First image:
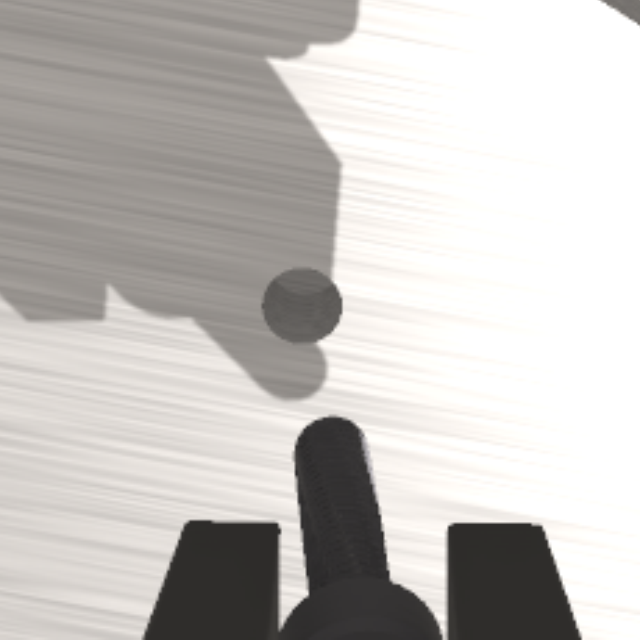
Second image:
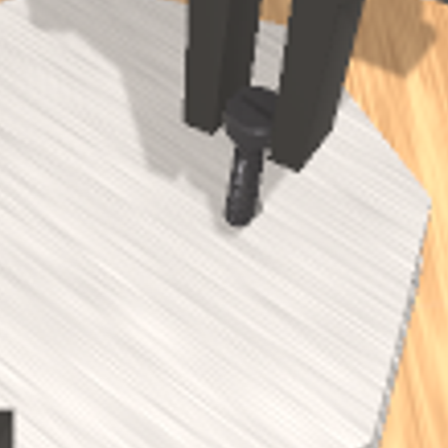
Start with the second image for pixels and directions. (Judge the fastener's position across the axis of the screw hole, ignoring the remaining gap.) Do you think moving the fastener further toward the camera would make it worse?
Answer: Yes
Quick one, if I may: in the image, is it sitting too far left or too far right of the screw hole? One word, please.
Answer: left
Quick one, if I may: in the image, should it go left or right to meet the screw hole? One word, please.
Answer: right
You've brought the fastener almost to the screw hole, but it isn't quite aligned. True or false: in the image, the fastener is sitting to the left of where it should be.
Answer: True
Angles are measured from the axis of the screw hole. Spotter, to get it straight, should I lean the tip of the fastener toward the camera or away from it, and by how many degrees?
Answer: Toward the camera, 2°
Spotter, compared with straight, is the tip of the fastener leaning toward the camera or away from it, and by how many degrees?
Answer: Away from the camera, 2°
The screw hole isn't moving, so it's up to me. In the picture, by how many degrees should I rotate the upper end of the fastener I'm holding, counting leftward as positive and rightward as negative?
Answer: 5°
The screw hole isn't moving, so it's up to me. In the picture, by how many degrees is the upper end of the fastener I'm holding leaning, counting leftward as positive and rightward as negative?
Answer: -5°
